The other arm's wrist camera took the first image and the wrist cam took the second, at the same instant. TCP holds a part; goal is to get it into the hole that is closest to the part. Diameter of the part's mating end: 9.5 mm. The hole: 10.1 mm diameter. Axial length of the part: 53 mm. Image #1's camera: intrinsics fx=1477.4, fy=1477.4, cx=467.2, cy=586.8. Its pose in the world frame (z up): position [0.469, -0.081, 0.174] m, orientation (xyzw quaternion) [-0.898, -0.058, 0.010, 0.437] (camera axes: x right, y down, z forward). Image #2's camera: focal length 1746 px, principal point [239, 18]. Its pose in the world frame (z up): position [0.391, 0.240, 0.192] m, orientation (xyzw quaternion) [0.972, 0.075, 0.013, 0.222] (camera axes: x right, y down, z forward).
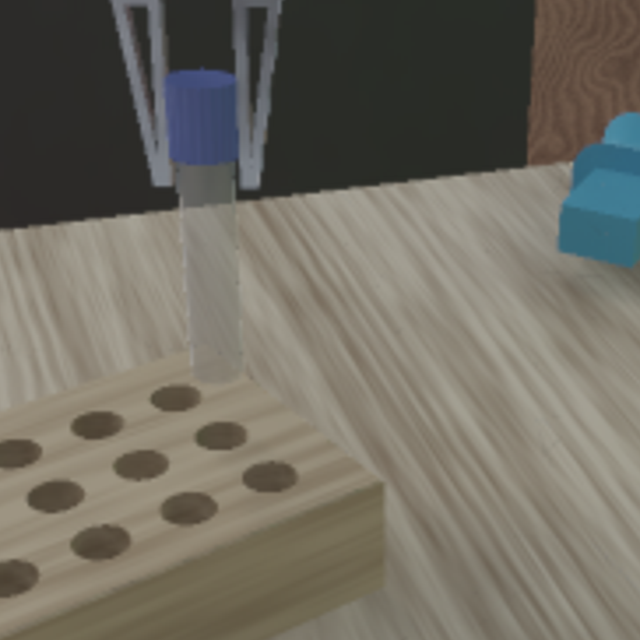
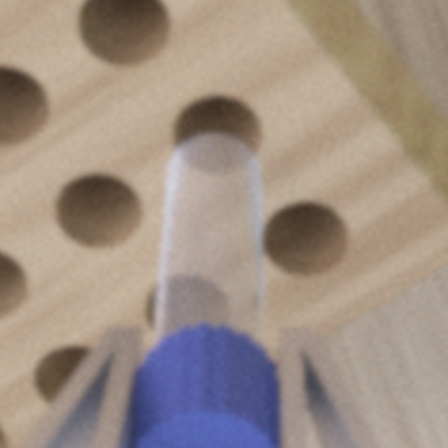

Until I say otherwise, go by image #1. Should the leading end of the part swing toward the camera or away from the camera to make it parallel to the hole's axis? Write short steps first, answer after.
If it were straight, the part would be seen about 60° from end-on
It's seen about 65° from end-on
Its rear end leans 65 - 60 = 5° away from the camera, so its leading end points toward the camera
Answer: Away

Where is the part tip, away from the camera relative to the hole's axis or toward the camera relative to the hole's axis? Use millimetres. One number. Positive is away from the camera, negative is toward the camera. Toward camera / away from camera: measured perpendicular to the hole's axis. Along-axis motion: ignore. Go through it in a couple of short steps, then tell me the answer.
Image #1: leading end at [217, 374], hole at [221, 436]
Image #2: leading end at [214, 171], hole at [217, 135]
Let g be the gap along the axis, d the offset away from image #1's camera, and s the offset to the right in image #1
s ≈ 0.3 mm
In image #1 it looks 11.2 mm out along the axis: 0.85 g + 0.53 d = 11.2
In image #2 it looks 3.7 mm out along the axis: 0.49 g - 0.86 d - 0.15 s = 3.7
Solving: g = 11.7 mm, d = 2.3 mm
Answer: 2.3

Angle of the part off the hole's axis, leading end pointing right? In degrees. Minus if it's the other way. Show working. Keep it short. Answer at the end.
Leading end at [217, 374]
50 mm back along its center line: [201, 95]
If it were straight, that would be at [195, 103]
The difference has a component of 6.2 px right
At about 6.24 px/mm, that's 6.2 / 6.24 = 1.0 mm
Its rear end leans asin(1.0 / 50) = 1° that way, so its leading end points left
Answer: -1
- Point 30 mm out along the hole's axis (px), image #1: [209, 289]
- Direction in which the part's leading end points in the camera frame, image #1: [-0.04, 0.83, 0.55]
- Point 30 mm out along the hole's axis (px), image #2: [211, 291]
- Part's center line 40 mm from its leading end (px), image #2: [208, 385]
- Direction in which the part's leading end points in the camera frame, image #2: [0.00, -0.36, 0.93]
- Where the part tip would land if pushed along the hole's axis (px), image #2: [217, 116]
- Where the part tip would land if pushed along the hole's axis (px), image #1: [222, 429]
